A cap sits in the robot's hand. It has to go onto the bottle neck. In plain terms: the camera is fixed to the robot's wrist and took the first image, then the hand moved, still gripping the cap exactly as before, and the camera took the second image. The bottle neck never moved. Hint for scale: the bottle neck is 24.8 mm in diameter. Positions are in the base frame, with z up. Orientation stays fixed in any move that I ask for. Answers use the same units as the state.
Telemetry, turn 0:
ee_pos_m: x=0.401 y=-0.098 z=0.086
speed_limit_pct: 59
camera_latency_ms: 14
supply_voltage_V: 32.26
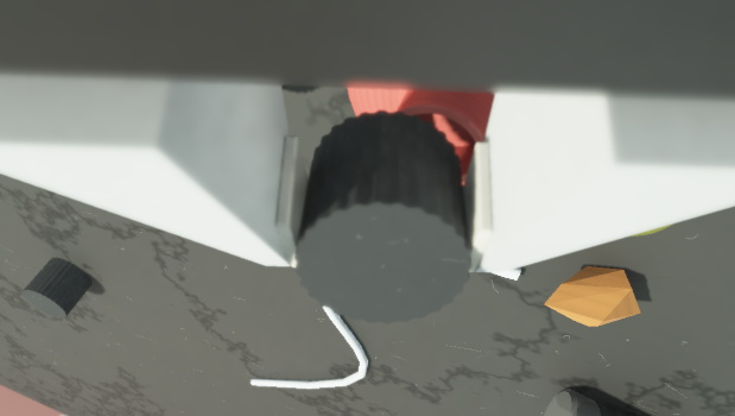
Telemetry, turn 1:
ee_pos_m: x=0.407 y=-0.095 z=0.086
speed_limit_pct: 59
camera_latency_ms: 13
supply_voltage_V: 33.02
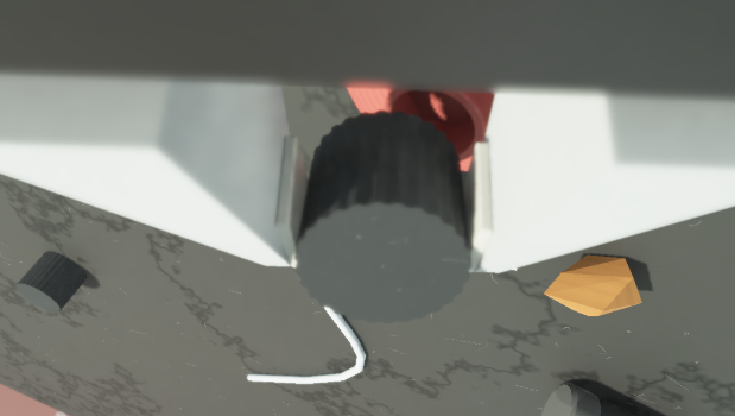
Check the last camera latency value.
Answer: 13 ms
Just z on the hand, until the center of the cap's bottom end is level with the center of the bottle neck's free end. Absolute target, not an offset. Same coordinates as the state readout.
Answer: x=0.407 y=-0.095 z=0.068
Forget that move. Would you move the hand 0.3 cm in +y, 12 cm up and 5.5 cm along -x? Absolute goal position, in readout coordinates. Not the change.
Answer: x=0.352 y=-0.092 z=0.206
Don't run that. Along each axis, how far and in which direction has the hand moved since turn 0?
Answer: x=0.006 y=0.003 z=0.000
